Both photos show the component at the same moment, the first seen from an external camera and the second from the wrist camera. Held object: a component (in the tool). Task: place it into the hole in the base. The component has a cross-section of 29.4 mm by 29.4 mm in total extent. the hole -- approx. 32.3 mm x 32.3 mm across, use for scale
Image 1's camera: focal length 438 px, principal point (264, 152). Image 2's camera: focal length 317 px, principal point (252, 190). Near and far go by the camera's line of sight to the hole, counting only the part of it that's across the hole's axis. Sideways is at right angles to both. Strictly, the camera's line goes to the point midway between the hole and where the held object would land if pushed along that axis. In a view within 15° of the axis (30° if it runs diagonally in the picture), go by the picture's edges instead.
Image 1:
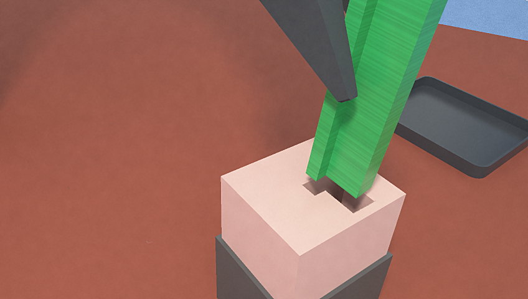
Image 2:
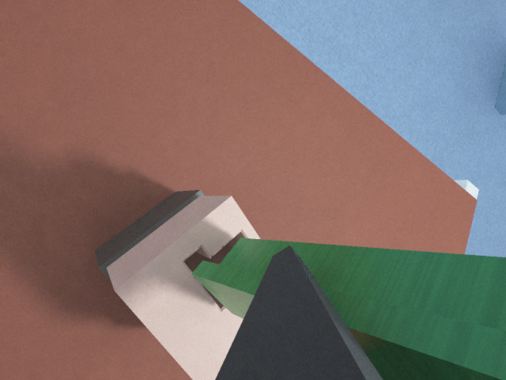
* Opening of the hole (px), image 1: (342, 188)
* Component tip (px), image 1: (342, 177)
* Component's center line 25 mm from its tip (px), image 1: (354, 143)
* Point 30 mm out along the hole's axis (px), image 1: (352, 145)
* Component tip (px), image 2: (230, 269)
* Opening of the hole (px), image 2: (227, 264)
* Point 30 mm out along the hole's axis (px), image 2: (255, 277)
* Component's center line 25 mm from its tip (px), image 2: (259, 276)
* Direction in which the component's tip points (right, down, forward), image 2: [-0.55, 0.09, 0.83]
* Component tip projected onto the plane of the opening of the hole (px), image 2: (225, 266)
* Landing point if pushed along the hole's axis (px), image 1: (340, 187)
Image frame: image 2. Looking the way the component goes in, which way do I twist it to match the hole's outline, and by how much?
Clockwise, 7°
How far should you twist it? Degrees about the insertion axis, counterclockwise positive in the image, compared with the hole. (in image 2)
-7
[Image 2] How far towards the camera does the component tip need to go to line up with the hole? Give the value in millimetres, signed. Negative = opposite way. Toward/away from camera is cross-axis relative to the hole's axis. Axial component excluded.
-1
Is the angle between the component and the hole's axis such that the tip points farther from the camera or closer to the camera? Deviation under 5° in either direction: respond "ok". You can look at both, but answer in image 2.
ok
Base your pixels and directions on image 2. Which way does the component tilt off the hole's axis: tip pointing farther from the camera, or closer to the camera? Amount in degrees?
3° closer
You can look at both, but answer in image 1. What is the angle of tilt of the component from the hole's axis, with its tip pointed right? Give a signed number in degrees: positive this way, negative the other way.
-5
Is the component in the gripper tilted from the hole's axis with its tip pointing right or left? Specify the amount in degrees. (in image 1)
5° left
